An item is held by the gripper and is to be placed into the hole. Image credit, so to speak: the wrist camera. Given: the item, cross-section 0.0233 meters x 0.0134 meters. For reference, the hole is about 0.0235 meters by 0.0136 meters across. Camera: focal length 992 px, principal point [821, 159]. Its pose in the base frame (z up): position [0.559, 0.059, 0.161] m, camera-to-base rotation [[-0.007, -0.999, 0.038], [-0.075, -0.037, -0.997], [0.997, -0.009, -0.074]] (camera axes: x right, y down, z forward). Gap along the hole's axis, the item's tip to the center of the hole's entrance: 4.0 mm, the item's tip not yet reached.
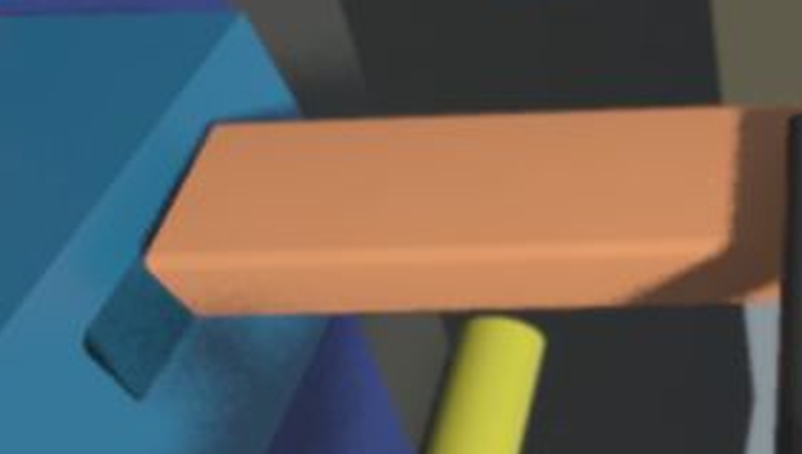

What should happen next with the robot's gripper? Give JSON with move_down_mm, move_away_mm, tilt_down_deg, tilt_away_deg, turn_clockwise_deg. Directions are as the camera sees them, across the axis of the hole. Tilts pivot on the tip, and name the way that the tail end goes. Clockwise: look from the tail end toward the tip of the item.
{"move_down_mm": 10.2, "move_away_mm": -1.7, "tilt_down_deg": 1, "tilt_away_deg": -1, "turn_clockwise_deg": 6}
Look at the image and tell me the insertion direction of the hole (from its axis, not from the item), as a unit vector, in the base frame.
[0.00, 0.00, -1.00]
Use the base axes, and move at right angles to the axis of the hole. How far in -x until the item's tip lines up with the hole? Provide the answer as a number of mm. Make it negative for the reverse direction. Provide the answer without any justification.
10.1
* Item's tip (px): [206, 218]
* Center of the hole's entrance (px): [163, 297]
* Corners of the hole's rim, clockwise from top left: [181, 194], [230, 259], [143, 405], [80, 343]
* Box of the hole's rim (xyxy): [80, 194, 230, 405]
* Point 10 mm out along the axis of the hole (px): [236, 297]
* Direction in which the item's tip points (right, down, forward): [-1.00, 0.03, 0.05]
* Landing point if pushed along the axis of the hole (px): [177, 218]
